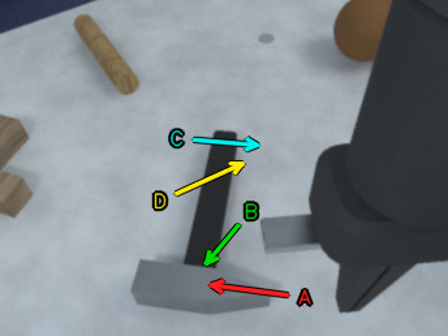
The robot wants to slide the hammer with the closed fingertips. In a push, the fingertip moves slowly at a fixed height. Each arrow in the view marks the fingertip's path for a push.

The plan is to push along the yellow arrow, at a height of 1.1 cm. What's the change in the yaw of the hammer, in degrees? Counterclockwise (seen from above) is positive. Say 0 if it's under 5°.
-18
